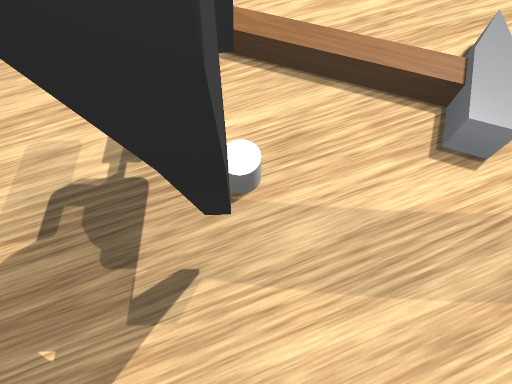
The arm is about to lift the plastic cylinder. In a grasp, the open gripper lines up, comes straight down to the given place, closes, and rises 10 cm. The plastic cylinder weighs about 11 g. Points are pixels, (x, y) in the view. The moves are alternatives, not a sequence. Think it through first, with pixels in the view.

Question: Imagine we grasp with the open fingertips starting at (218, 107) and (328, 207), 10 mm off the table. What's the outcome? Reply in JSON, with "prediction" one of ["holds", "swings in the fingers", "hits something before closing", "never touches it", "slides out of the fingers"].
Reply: Way in: clear.
Between the pads: nothing. They close 3 mm to the side of it.
Answer: {"prediction": "never touches it"}

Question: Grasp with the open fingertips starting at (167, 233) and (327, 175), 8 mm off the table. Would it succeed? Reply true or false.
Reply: Way in: clear.
Between the pads: nothing. They close 6 mm to the side of it.
Answer: false

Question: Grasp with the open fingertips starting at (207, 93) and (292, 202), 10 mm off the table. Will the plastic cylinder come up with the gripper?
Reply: Way in: clear.
The fingers overlap it by 14 mm from their tips.
They only catch its edge, so the first finger pushes it aside.
Answer: No

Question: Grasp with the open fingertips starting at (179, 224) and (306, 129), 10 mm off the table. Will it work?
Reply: Way in: clear.
The fingers overlap it by 14 mm from their tips.
Width at the pads: 24 mm
Once gripped, the pads press on it head-on.
Weight: about 11 g
Center of mass: (241, 167), 5 mm horizontally from the middle of where it's gripped
The pads can hold that.
Answer: Yes

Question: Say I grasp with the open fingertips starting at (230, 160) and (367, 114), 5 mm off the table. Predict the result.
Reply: Way in: a finger hits the plastic cylinder at (227, 144).
Answer: A finger hits the plastic cylinder on the way in.

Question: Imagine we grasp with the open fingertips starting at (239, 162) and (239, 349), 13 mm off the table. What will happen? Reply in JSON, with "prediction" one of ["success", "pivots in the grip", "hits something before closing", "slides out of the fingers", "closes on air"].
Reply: Way in: a finger hits the plastic cylinder at (230, 152).
Answer: {"prediction": "hits something before closing"}
